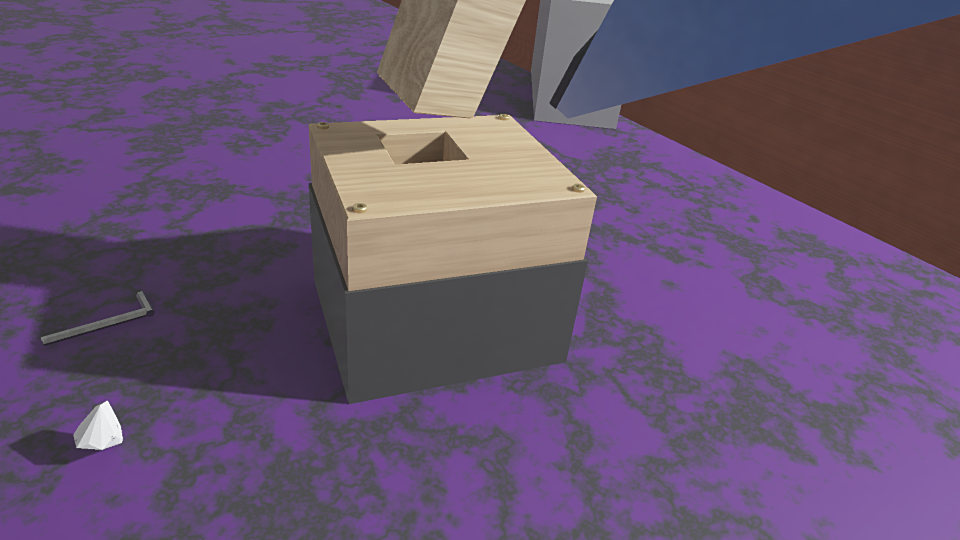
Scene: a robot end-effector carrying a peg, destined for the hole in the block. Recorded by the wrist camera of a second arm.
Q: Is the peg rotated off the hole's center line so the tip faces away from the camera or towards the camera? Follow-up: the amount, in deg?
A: Away, 3°

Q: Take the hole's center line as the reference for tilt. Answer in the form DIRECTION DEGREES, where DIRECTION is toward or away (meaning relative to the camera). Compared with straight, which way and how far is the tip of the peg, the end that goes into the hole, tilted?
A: away 3

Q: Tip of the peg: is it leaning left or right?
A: Left.

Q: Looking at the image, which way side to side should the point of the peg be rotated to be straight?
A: Right

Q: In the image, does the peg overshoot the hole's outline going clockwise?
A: No.

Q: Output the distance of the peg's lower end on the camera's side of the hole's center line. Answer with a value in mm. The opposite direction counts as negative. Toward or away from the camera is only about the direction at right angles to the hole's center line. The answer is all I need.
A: -0.1
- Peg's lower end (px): (424, 97)
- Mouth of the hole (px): (421, 146)
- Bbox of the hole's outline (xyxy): [377, 131, 467, 164]
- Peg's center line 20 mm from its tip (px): (442, 51)
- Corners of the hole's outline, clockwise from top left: (377, 134), (444, 131), (467, 159), (395, 164)
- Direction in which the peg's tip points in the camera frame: [-0.40, 0.75, 0.53]
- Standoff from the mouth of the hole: 21.2 mm
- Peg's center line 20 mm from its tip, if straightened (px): (426, 46)
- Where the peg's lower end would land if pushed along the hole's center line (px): (422, 146)
